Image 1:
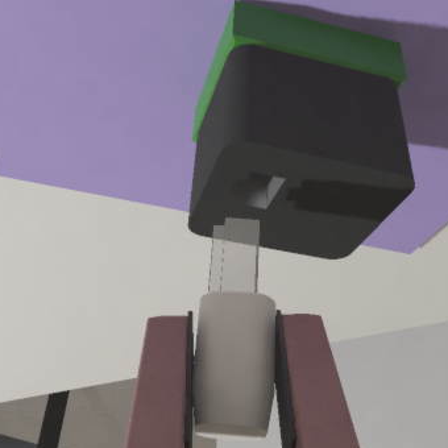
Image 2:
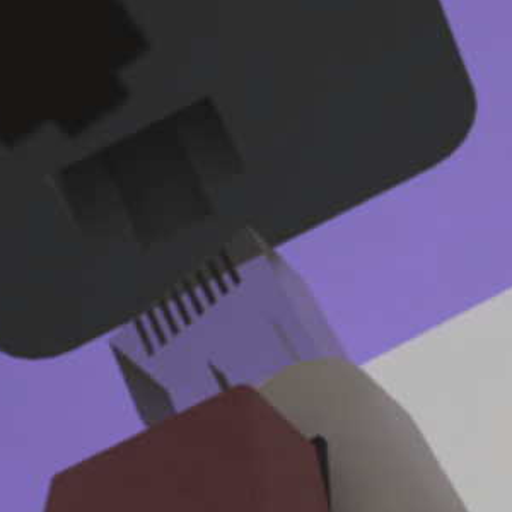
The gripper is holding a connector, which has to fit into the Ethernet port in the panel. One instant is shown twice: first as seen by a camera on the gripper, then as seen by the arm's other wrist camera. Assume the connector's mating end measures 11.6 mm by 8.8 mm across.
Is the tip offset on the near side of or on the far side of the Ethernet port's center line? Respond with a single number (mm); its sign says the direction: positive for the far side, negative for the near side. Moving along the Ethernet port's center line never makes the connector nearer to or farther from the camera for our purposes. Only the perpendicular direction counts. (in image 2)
3.6
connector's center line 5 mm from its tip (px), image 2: (230, 355)
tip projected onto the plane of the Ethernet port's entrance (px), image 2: (165, 209)
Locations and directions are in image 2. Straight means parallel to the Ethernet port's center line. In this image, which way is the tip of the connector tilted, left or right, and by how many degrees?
Left, 2.4 degrees
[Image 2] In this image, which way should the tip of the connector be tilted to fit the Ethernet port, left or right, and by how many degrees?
Right, 2.4 degrees
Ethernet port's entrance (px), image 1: (259, 191)
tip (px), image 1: (241, 231)
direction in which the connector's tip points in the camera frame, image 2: [-0.33, -0.44, 0.83]
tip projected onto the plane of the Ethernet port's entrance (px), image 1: (243, 187)
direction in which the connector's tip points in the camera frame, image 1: [0.07, -0.80, 0.60]
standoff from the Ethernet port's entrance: 10.5 mm
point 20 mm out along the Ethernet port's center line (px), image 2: (228, 367)
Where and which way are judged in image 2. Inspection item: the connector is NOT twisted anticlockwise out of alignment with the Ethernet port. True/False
False
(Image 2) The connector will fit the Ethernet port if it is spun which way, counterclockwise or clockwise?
clockwise
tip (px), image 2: (205, 306)
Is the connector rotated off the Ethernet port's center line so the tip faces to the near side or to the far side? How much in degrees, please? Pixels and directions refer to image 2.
0.1° to the far side
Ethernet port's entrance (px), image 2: (147, 173)
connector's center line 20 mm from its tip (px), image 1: (236, 333)
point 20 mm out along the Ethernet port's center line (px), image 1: (257, 279)
